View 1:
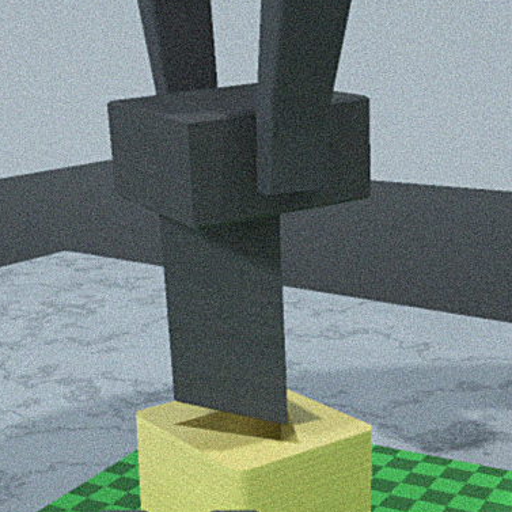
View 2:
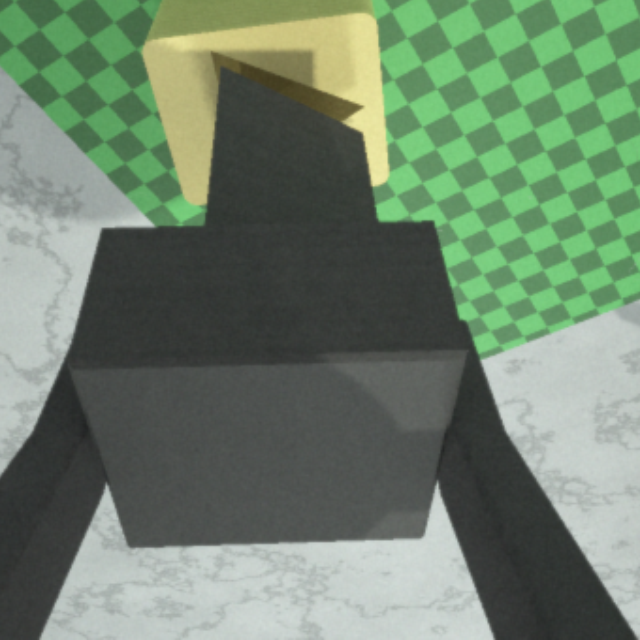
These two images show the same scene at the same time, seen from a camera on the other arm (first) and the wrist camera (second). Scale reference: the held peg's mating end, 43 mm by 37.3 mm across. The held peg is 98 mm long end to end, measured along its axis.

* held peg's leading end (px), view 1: [249, 399]
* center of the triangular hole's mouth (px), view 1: [250, 419]
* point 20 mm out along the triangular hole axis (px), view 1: [249, 362]
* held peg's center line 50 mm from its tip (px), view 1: [241, 253]
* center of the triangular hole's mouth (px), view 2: [272, 117]
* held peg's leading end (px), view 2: [272, 132]
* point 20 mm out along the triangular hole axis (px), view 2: [270, 157]
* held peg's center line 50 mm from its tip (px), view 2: [272, 263]
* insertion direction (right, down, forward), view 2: [0.00, -0.59, 0.80]
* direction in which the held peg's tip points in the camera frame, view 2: [-0.03, -0.64, 0.77]
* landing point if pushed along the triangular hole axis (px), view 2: [272, 118]
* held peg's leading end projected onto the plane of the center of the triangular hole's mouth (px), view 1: [249, 420]
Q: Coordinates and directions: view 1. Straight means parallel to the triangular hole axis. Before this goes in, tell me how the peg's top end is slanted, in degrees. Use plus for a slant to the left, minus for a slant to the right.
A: +2°
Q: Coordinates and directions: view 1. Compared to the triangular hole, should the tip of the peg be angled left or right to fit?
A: Left.
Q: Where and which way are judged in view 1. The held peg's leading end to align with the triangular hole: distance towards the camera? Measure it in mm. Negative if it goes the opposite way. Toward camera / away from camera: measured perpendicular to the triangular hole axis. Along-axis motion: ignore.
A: -0.3
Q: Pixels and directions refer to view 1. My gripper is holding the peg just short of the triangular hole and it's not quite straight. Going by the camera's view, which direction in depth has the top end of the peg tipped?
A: Toward the camera
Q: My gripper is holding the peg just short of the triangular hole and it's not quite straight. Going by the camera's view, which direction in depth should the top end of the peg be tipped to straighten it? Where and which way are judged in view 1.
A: Away from the camera
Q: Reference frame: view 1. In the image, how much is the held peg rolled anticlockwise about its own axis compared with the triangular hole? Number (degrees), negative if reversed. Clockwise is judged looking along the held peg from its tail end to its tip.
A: -8
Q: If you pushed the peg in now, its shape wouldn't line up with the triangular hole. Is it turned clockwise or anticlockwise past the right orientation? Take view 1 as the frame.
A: It's turned clockwise past it.
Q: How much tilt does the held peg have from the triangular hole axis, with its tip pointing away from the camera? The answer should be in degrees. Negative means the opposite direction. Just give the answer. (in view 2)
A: -3
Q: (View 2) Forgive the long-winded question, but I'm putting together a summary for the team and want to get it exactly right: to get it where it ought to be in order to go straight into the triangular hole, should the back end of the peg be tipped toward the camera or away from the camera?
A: Toward
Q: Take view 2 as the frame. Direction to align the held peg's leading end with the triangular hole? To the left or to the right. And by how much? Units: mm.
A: left, 0.1 mm
